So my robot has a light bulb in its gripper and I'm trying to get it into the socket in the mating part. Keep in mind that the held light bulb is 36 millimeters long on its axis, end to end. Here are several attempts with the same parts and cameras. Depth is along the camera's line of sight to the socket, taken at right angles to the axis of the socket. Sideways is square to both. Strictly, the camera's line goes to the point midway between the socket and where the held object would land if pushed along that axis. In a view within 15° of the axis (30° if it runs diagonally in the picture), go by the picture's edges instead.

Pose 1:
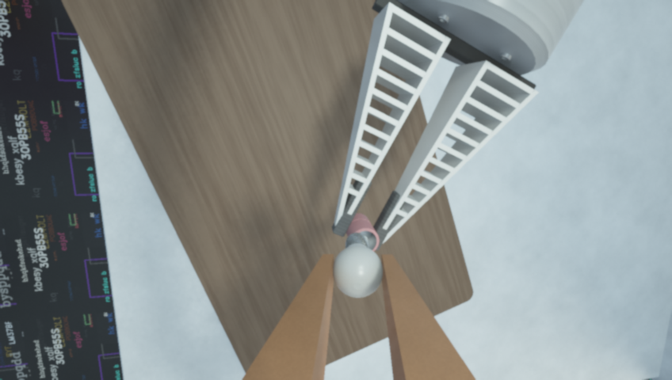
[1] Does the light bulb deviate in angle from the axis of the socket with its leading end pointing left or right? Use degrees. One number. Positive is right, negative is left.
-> +10
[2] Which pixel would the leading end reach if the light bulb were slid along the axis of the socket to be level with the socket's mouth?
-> [356, 241]

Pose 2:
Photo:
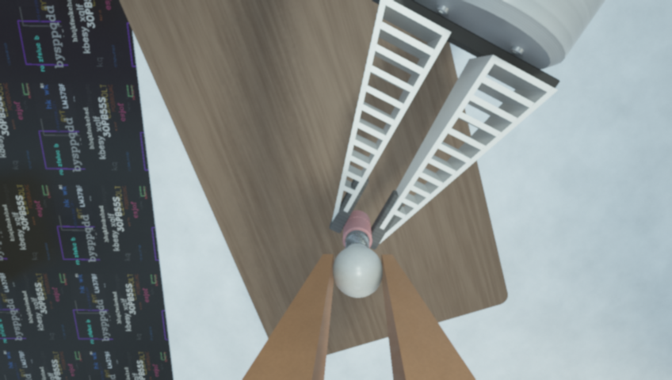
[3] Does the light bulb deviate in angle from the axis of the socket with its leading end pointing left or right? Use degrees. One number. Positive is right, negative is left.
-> 0
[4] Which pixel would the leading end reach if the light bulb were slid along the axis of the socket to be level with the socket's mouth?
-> [357, 241]

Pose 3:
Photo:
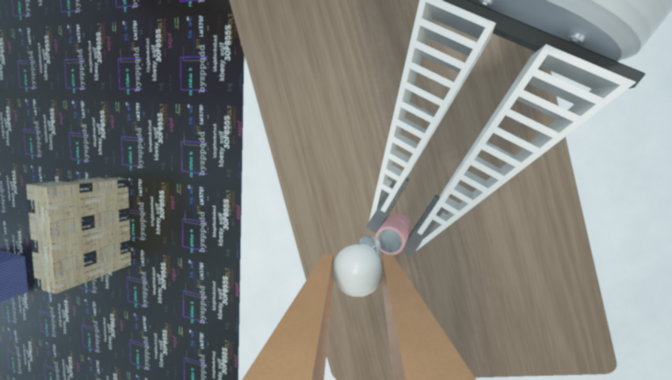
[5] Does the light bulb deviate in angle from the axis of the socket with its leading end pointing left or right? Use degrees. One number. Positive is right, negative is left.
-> -4
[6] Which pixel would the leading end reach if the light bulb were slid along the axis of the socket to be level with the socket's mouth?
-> [370, 243]

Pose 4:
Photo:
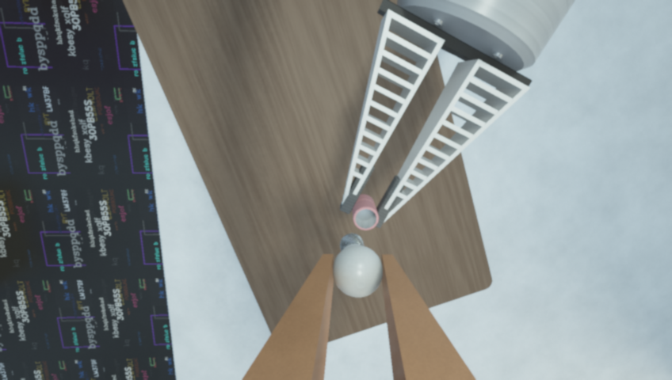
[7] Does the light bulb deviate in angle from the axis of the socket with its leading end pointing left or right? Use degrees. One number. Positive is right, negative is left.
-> -4
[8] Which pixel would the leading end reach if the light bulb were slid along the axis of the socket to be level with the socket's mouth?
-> [349, 221]

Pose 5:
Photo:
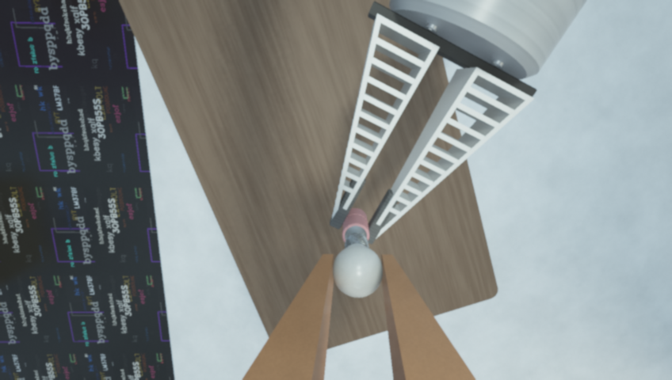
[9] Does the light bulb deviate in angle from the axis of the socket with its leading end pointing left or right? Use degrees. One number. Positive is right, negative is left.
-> 0
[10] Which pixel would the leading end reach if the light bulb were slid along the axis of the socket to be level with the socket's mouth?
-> [356, 230]

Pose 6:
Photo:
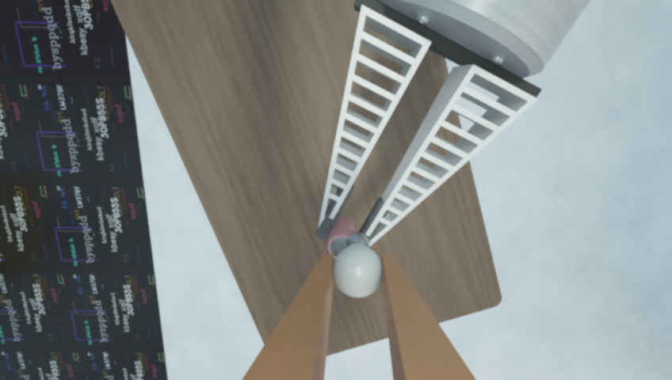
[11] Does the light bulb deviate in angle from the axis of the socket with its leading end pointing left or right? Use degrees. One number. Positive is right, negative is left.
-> 0
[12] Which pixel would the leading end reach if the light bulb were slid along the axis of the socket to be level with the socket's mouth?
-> [357, 242]

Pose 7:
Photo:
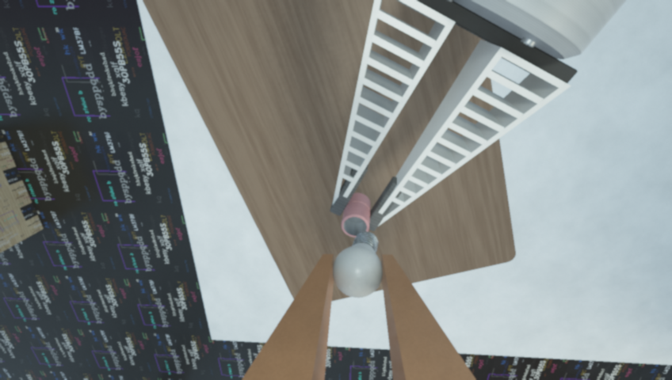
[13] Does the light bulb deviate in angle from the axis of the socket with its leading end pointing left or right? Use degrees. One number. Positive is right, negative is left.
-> +7
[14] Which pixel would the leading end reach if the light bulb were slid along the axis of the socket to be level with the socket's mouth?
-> [367, 228]

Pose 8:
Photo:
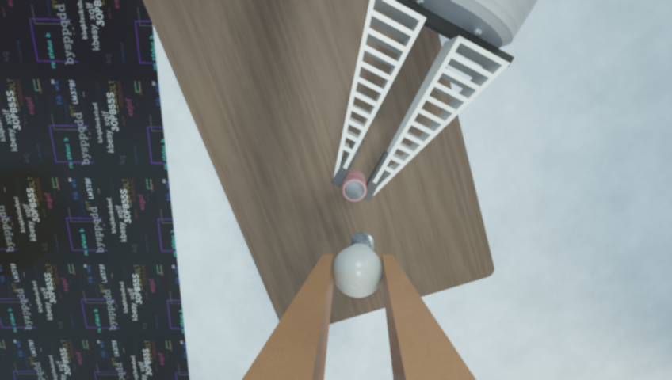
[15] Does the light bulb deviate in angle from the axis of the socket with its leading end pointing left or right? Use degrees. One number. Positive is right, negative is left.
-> +6
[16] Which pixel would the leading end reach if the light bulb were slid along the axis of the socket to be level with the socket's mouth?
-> [361, 209]
